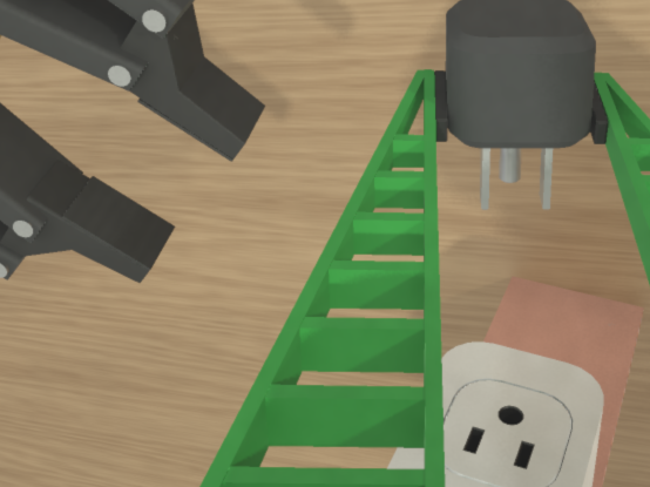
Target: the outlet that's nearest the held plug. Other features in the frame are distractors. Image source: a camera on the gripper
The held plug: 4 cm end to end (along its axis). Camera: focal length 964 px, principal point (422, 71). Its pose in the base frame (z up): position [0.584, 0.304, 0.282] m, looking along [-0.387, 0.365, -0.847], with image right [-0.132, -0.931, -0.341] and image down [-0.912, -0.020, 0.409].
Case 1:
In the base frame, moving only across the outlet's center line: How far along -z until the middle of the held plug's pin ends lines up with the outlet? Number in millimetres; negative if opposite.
+2
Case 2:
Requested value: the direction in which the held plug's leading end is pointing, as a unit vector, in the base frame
[-0.99, 0.11, 0.08]
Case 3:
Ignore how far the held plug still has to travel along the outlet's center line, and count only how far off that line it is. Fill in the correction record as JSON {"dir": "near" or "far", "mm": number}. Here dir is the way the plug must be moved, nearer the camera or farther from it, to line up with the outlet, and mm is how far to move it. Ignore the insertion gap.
{"dir": "far", "mm": 1}
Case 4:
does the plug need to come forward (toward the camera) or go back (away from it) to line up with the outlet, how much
back, 1 mm
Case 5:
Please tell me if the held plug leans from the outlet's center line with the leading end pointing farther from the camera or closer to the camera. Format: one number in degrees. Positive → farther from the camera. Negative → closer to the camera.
-5
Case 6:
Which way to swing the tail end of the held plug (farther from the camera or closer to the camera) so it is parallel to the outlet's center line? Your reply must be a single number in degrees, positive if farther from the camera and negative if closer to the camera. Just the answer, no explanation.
-5
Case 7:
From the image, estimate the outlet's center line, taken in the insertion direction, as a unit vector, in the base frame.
[-0.99, 0.16, 0.00]
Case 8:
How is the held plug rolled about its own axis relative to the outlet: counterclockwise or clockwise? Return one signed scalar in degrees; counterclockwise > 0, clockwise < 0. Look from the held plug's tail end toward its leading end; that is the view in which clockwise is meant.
+20
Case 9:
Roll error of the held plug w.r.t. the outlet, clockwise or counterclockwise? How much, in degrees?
Counterclockwise, 20°
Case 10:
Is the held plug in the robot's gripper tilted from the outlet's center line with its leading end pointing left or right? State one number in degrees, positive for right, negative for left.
+2
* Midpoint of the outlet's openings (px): (504, 432)
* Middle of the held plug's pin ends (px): (512, 191)
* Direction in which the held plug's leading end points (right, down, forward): [0.00, 0.94, 0.35]
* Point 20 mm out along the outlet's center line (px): (509, 371)
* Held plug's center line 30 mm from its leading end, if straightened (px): (521, 66)
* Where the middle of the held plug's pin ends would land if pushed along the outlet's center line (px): (494, 434)
